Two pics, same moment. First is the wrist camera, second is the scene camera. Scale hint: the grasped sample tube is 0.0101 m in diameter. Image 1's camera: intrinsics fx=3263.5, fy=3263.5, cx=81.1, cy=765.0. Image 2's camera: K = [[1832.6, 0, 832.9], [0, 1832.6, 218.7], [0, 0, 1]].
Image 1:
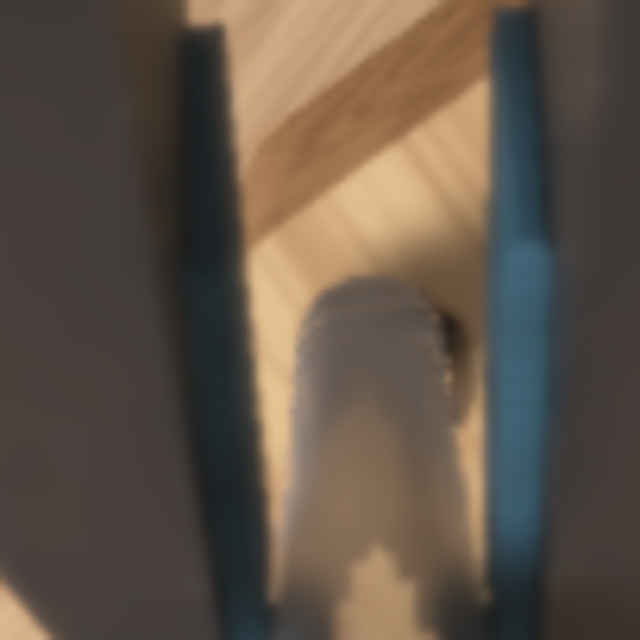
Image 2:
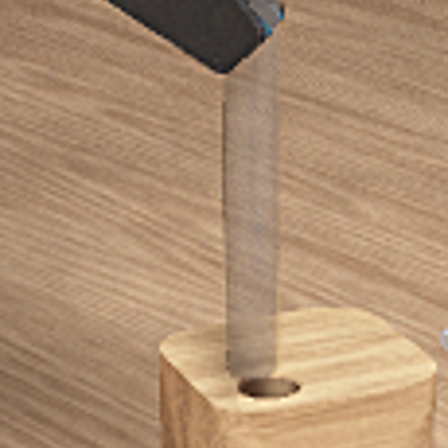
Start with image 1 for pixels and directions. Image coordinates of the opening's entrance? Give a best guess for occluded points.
(393, 380)
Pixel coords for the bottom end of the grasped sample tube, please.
(369, 346)
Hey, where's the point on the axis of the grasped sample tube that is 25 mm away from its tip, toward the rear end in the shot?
(372, 427)
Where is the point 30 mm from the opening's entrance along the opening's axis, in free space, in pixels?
(400, 482)
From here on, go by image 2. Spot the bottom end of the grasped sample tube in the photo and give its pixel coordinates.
(251, 371)
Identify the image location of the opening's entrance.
(269, 386)
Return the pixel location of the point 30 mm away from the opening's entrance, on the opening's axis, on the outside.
(269, 248)
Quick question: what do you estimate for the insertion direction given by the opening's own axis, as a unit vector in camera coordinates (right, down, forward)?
[-0.10, 0.94, 0.32]
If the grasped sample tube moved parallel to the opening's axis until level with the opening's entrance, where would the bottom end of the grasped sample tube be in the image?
(251, 388)
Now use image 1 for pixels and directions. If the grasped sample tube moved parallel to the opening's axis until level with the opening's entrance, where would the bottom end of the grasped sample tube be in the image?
(369, 335)
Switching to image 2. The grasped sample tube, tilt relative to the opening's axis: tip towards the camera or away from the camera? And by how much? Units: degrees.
0°
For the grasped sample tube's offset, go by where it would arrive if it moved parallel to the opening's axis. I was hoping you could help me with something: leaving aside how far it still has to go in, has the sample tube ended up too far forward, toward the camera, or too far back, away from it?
forward
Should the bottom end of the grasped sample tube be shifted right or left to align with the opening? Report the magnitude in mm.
3 mm right
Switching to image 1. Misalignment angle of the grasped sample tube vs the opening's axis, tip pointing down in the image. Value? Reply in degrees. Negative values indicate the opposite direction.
0
